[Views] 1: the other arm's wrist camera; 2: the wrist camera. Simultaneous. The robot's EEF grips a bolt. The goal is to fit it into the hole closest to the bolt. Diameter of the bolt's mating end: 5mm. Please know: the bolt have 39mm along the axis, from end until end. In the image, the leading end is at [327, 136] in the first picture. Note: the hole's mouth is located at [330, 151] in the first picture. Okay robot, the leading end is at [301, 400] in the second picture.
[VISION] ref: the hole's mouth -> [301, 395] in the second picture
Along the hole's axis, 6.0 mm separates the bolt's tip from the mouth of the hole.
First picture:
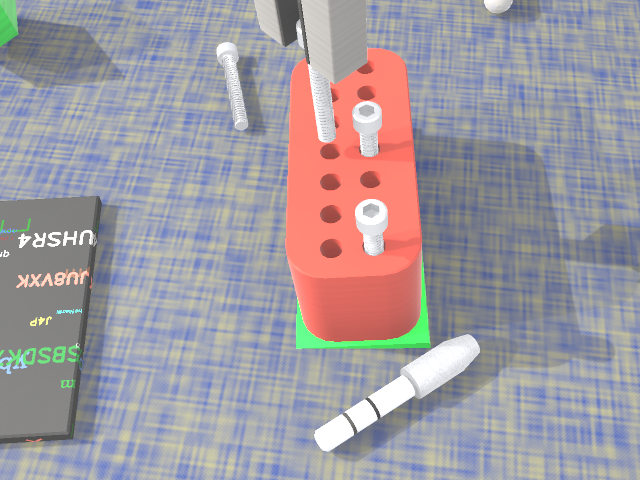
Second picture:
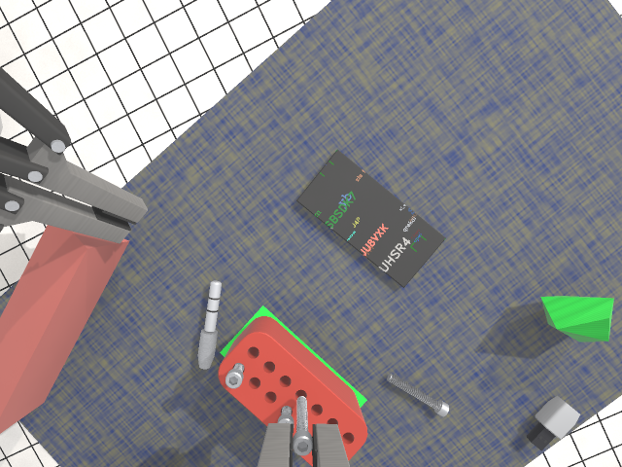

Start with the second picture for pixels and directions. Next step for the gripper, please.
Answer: It's lined up and straight, so guide it straight in.
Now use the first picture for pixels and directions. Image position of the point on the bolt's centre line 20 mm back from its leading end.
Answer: [320, 83]
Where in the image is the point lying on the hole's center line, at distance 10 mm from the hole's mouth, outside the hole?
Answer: [327, 127]
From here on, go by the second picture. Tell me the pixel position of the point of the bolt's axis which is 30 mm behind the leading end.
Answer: [302, 434]
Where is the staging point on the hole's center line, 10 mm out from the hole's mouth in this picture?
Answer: [301, 404]
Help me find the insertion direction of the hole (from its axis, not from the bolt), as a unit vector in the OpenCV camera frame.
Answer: [-0.03, -0.01, 1.00]
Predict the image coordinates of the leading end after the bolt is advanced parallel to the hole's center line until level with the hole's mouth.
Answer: [301, 395]
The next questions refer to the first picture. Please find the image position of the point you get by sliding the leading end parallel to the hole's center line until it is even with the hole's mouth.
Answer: [329, 151]
